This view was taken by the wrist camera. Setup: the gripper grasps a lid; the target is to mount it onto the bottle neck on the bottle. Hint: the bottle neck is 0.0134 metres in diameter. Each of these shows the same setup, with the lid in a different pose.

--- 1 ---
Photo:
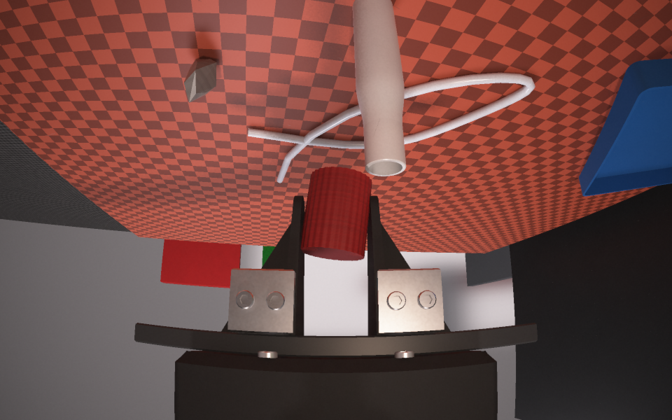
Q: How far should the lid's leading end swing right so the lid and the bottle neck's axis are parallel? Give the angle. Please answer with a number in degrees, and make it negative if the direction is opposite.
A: -7
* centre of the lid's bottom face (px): [341, 179]
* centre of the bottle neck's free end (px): [385, 168]
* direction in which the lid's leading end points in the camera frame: [0.12, -0.95, 0.30]

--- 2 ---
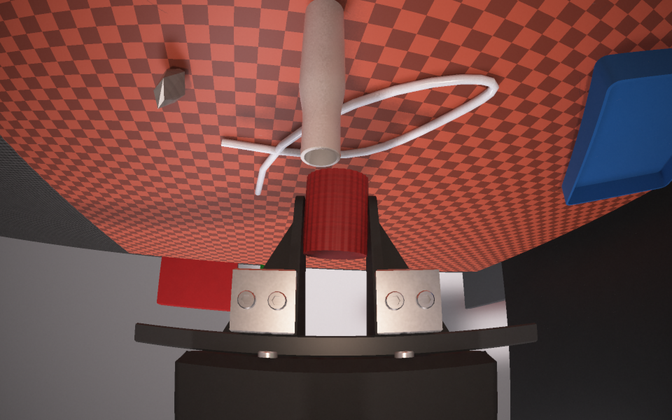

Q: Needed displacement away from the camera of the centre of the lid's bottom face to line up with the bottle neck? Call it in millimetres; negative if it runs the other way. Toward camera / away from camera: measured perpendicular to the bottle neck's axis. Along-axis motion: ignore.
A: 1.0

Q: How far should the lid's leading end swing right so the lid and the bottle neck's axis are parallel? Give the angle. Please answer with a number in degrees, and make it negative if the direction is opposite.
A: -2
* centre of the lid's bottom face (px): [337, 179]
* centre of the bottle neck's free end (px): [320, 157]
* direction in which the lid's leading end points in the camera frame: [0.04, -0.96, 0.26]

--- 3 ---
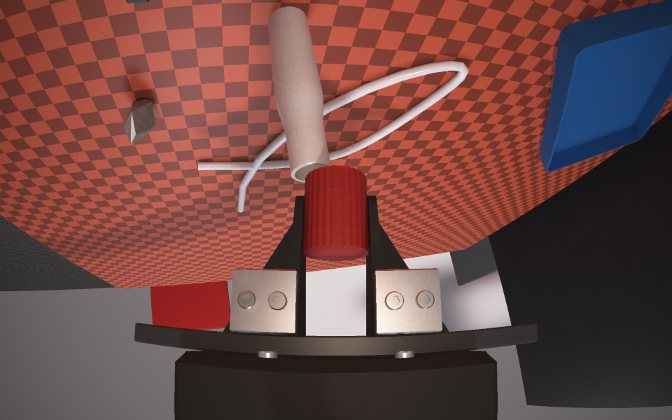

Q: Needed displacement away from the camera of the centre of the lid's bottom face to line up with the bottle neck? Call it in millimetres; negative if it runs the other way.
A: 0.0

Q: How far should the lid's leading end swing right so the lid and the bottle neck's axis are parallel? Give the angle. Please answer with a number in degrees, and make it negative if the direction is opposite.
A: -10
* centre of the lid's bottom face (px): [335, 179]
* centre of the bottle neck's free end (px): [311, 173]
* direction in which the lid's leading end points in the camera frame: [0.00, -0.93, 0.36]

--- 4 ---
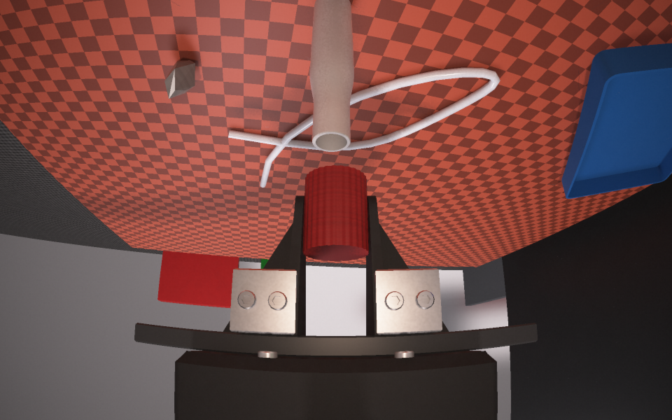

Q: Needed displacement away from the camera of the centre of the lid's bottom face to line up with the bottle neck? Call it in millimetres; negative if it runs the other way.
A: 2.8

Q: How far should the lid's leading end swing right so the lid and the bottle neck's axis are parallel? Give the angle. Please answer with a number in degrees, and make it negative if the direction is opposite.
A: 0
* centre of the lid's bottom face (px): [335, 179]
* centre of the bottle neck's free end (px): [331, 142]
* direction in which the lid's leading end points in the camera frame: [0.00, -0.93, 0.36]

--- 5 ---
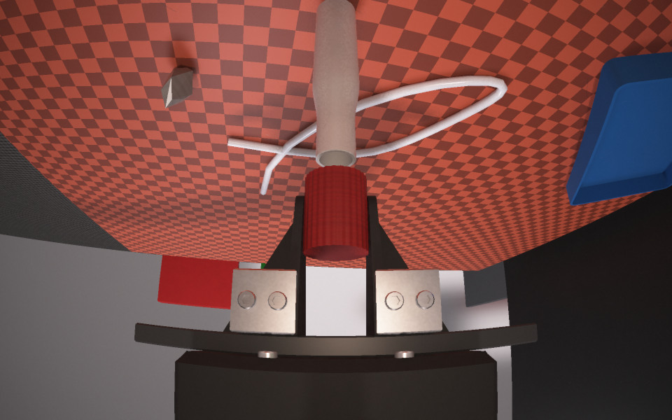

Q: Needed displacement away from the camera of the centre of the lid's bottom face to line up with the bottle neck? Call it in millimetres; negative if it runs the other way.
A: 0.0

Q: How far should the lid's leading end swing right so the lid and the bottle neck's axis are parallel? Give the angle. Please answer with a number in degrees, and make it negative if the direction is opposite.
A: 0
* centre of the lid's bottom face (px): [335, 179]
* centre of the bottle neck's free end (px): [335, 160]
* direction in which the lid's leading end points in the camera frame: [0.00, -0.93, 0.36]

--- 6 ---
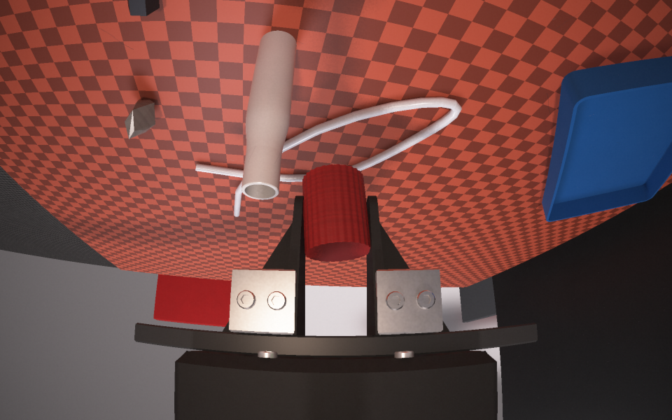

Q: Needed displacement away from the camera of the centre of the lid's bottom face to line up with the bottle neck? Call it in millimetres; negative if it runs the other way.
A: 12.4

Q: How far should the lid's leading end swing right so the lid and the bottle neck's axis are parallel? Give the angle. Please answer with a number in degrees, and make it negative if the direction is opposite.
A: 3
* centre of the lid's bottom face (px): [332, 180]
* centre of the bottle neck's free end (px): [260, 191]
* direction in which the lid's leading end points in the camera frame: [-0.07, -0.91, 0.40]

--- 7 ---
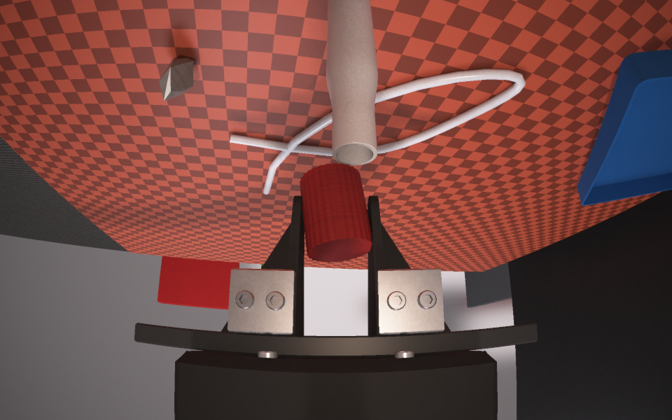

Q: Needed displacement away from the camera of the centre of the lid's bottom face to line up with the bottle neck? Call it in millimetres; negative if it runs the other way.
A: -12.1

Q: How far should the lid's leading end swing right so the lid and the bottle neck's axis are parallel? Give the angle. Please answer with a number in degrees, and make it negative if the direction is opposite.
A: 8
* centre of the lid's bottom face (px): [330, 180]
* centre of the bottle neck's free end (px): [354, 155]
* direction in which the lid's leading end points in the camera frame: [-0.13, -0.89, 0.44]

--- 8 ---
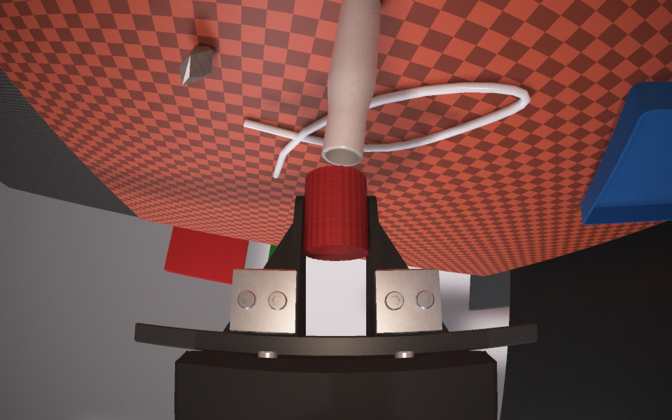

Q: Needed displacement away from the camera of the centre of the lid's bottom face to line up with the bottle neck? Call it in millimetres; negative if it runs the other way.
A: -2.0

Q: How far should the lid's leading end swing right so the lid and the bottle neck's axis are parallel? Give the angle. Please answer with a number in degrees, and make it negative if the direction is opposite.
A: 7
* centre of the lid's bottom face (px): [335, 179]
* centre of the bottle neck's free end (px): [342, 157]
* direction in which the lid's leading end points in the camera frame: [0.00, -0.93, 0.36]
